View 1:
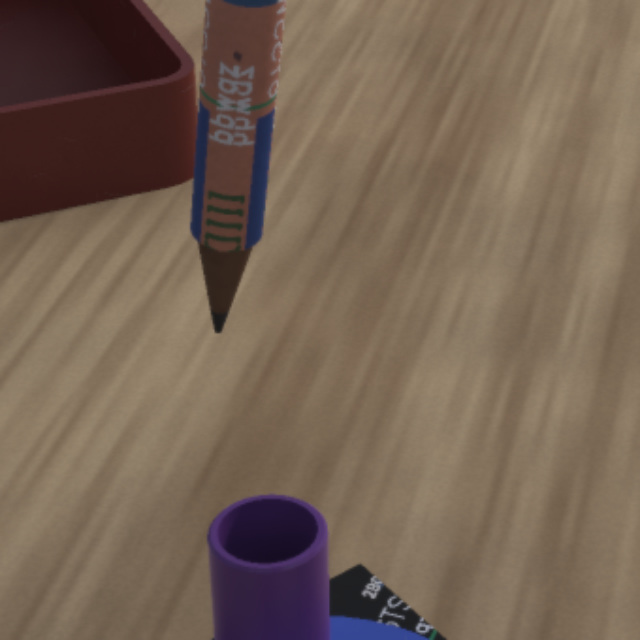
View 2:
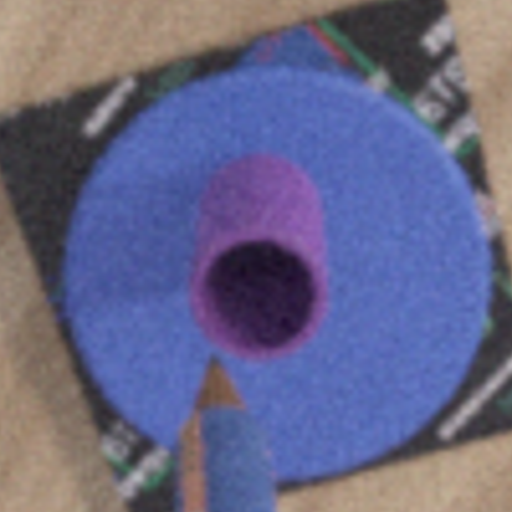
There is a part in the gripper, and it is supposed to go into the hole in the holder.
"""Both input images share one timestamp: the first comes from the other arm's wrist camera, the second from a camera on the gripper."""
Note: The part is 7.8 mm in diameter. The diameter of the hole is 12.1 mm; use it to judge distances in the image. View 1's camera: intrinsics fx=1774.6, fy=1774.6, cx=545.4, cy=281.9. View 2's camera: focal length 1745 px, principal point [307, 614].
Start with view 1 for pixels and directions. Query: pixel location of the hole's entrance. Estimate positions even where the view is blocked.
[267, 530]
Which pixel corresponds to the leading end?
[218, 331]
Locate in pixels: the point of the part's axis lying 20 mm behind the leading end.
[229, 191]
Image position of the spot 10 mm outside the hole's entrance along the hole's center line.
[264, 465]
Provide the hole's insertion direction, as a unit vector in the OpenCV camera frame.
[-0.05, 0.84, 0.53]
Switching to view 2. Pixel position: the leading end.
[213, 357]
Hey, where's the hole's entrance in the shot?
[258, 296]
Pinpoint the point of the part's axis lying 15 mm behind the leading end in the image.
[221, 447]
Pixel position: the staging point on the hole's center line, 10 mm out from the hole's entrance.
[257, 328]
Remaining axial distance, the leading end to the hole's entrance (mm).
27.8 mm
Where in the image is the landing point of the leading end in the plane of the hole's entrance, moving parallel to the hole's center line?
[221, 262]
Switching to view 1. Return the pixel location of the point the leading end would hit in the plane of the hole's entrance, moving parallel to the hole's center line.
[229, 519]
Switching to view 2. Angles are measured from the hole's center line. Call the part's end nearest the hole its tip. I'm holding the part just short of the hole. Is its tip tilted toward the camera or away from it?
Toward the camera.
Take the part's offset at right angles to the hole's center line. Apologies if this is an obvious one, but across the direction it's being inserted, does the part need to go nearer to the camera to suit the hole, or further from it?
further
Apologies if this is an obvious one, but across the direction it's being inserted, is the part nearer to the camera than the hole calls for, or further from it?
nearer
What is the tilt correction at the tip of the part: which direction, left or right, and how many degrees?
Right, 5°
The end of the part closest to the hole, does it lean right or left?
It leans left.
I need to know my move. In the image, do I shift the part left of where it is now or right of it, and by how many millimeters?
Right of it, 4.0 mm
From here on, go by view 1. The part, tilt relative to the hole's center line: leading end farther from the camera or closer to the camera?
Farther
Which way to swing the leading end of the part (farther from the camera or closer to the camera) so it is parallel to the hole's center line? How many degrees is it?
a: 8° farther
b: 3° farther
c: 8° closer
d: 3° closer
c
